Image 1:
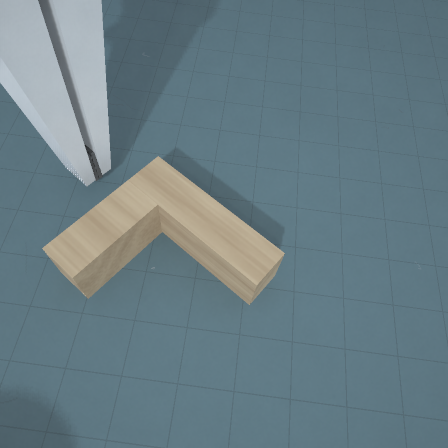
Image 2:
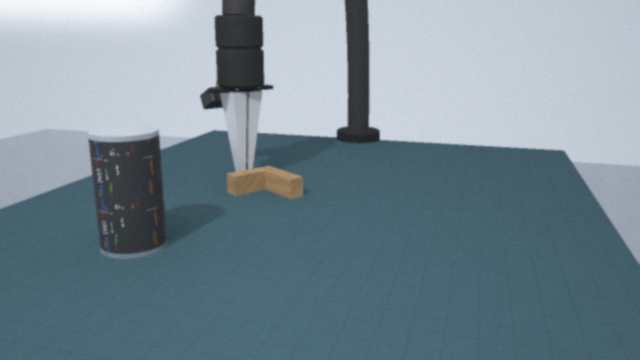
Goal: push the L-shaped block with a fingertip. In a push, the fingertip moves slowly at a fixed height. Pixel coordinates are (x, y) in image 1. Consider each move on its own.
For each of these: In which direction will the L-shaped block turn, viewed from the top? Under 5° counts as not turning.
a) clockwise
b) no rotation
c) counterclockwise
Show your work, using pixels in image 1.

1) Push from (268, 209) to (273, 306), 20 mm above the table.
Center of mass: (167, 233)
Looking along the push, its line passes 49 mm left of the center of mass.
Pushing on the left turns it clockwise.
Answer: a

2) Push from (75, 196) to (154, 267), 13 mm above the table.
Center of mass: (167, 233)
Looking along the push, its line passes 17 mm right of the center of mass.
Pushing on the right turns it counterclockwise.
Answer: c

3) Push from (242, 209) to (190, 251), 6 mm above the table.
Center of mass: (167, 233)
Looking along the push, its line passes 12 mm left of the center of mass.
Pushing on the left turns it clockwise.
Answer: a

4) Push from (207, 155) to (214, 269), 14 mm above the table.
Center of mass: (167, 233)
Looking along the push, its line passes 22 mm left of the center of mass.
Pushing on the left turns it clockwise.
Answer: a

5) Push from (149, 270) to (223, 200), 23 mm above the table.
Center of mass: (167, 233)
Looking along the push, its line passes 11 mm right of the center of mass.
Pushing on the right turns it counterclockwise.
Answer: c

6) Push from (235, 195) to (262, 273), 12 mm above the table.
Center of mass: (167, 233)
Looking along the push, its line passes 39 mm left of the center of mass.
Pushing on the left turns it clockwise.
Answer: a
